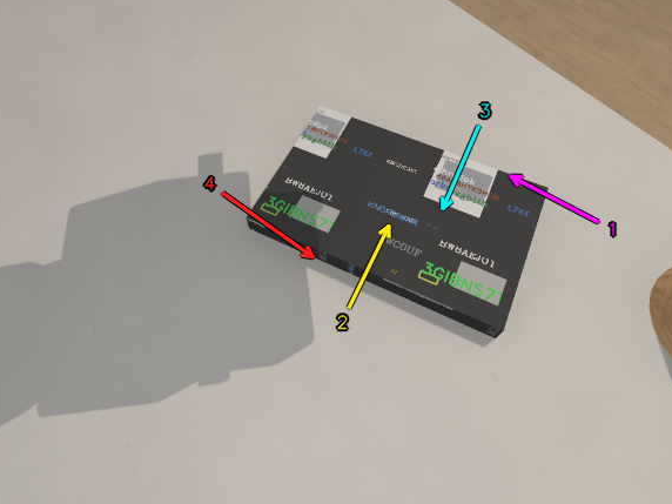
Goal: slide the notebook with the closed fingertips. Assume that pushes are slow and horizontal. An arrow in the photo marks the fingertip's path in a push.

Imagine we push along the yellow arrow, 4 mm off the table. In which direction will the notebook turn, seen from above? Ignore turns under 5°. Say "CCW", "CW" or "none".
none
